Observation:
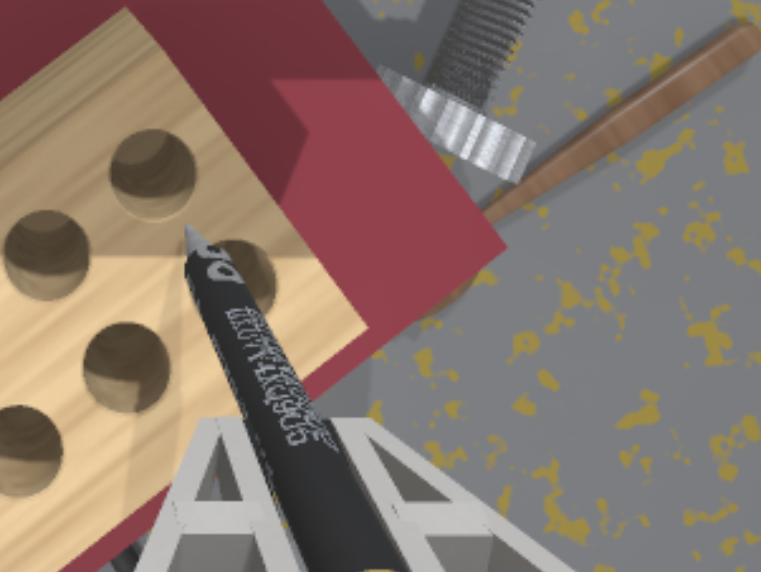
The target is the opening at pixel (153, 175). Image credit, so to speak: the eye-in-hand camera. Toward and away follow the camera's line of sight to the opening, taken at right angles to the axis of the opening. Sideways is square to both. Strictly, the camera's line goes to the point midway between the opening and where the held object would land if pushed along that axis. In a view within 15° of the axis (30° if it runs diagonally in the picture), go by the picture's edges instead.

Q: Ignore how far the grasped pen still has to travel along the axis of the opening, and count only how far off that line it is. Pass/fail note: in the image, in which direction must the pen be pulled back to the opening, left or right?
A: Left
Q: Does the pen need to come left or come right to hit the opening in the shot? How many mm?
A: Left, 1 mm
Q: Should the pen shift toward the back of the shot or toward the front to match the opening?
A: Toward the front
